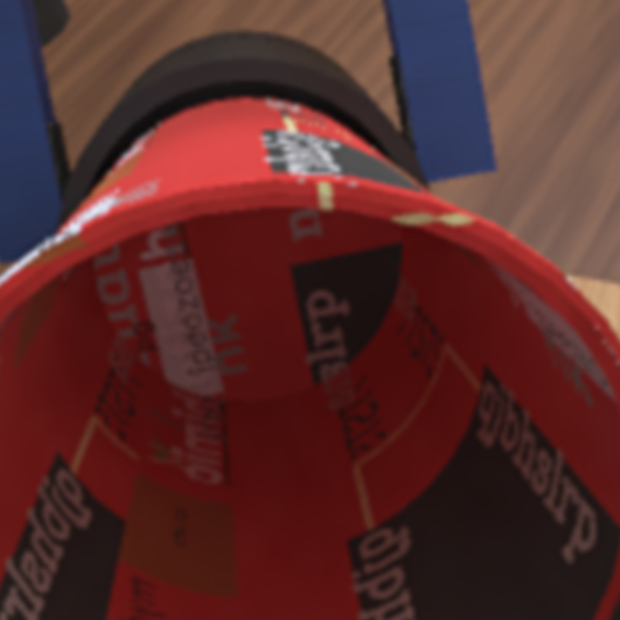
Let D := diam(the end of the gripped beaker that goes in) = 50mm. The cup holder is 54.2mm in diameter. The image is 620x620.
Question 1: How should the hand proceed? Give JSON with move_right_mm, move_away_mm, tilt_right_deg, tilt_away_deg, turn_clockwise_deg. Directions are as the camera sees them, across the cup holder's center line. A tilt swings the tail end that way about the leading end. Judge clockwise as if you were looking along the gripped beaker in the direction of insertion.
{"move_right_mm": -0.2, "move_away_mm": -0.1, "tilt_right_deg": -1, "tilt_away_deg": -2, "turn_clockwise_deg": 0}
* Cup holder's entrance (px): (247, 249)
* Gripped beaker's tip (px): (249, 257)
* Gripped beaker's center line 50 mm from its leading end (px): (262, 390)
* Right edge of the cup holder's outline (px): (416, 244)
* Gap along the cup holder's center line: 4.1 mm
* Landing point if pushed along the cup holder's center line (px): (248, 250)
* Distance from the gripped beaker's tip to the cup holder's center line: 0.2 mm
